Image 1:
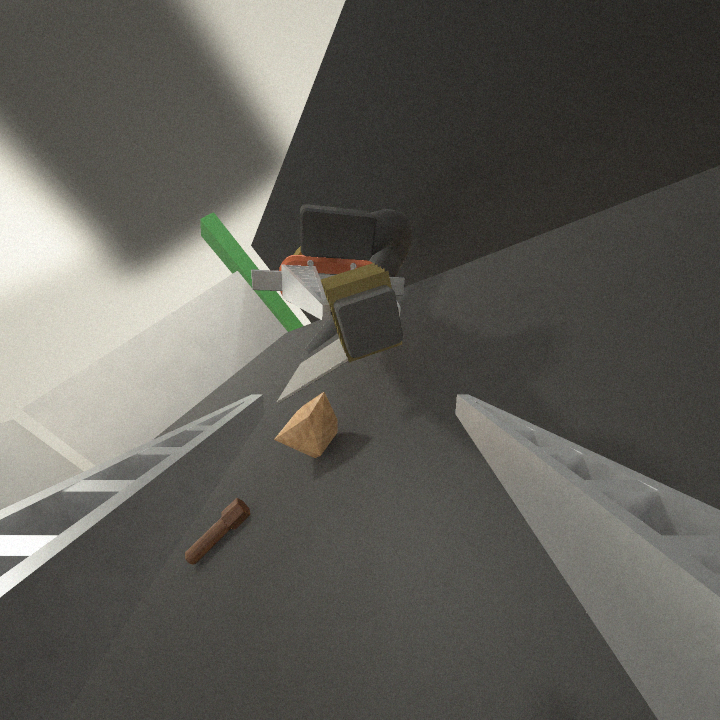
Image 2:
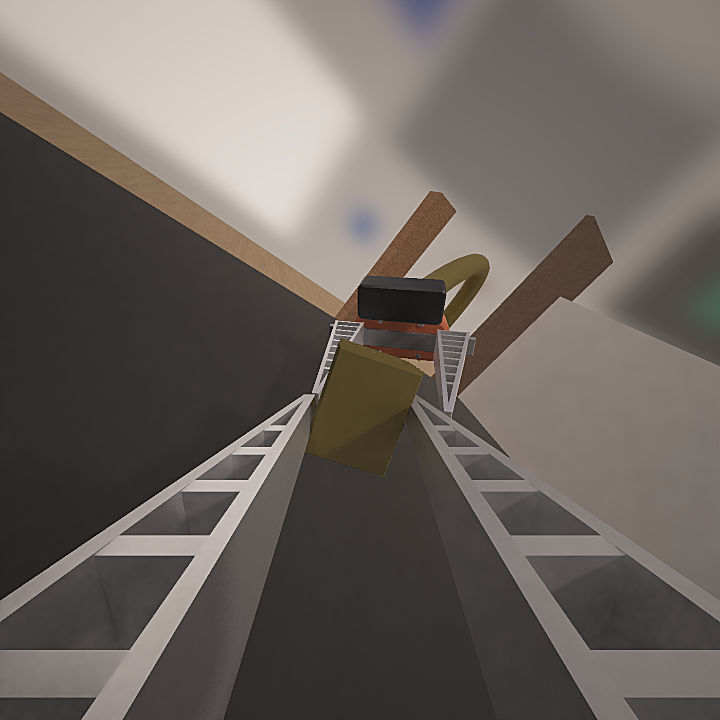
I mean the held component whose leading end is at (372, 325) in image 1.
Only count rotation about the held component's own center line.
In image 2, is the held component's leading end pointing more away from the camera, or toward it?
away
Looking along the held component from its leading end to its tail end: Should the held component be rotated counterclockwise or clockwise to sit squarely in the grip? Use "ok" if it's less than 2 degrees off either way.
clockwise
